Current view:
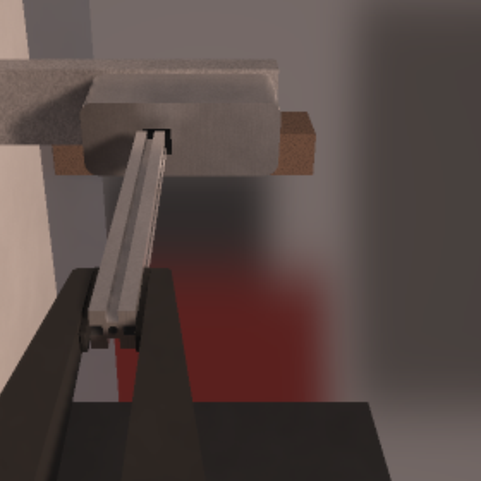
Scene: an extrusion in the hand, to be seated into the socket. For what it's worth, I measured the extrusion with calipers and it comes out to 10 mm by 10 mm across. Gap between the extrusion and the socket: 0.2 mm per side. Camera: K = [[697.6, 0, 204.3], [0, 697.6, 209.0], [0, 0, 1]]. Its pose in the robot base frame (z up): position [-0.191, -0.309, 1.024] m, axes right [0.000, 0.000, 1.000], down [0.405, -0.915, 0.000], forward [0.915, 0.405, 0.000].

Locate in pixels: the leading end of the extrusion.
(151, 144)

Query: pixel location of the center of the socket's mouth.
(157, 141)

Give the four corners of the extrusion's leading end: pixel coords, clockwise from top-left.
(136, 131), (164, 131), (165, 157), (137, 157)

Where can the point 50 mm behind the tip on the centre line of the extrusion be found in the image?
(138, 207)

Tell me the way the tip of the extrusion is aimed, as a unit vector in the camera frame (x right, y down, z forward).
[0.01, -0.45, 0.89]

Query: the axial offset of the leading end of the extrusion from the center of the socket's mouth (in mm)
7 mm

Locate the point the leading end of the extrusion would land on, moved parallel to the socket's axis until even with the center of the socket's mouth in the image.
(152, 137)

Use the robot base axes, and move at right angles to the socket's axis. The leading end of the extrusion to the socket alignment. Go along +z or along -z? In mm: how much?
+z, 2 mm

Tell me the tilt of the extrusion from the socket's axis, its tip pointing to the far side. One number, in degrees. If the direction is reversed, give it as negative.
3

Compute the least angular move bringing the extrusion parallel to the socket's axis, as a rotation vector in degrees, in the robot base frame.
[0, 0, 3]

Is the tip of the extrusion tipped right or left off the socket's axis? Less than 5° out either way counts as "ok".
ok

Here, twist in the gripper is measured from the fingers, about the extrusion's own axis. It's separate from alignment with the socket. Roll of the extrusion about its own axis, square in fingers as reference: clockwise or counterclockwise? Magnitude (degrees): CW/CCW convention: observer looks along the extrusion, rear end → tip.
0°

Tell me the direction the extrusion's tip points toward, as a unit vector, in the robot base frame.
[0.64, 0.77, 0.01]

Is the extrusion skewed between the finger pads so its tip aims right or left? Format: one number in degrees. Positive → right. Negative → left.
0

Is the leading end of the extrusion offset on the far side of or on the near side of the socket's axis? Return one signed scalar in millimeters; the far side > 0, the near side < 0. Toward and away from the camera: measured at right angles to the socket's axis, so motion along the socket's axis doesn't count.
-2
